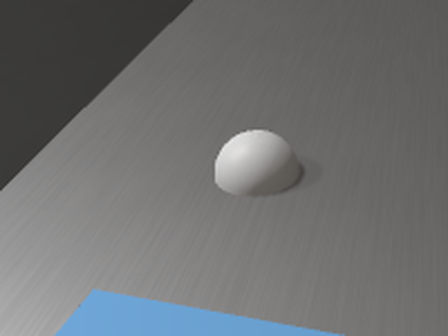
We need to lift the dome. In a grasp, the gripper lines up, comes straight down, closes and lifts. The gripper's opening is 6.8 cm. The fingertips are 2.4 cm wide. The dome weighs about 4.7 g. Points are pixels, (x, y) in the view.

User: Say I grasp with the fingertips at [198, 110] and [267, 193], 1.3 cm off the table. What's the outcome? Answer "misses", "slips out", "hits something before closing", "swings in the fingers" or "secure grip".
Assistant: slips out
